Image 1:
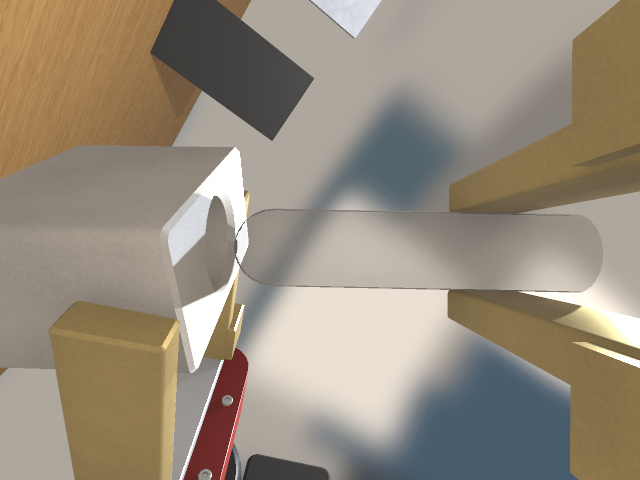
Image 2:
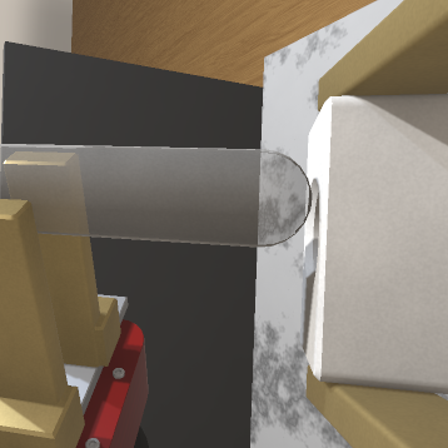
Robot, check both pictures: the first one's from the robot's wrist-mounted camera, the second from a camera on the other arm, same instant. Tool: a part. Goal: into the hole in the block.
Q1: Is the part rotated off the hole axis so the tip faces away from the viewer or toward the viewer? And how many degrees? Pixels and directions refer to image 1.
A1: Toward, 1.3°
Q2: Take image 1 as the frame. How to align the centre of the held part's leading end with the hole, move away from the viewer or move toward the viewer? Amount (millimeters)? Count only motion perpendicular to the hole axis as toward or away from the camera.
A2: Toward, 11.2 mm
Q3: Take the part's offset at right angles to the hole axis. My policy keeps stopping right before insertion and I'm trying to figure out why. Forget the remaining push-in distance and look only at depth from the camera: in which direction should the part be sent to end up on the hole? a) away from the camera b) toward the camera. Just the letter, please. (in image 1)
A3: b
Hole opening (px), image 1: [222, 240]
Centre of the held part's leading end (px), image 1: [235, 246]
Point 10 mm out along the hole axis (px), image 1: [255, 241]
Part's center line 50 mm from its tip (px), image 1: [385, 249]
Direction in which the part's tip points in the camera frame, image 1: [-1.00, -0.02, 0.01]
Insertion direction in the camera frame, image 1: [-1.00, -0.02, 0.03]
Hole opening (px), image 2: [311, 235]
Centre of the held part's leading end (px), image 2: [310, 200]
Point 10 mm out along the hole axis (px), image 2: [273, 233]
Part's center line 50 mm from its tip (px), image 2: [125, 193]
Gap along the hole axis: 1.3 mm
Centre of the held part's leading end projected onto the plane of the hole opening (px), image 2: [315, 201]
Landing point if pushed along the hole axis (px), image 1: [231, 246]
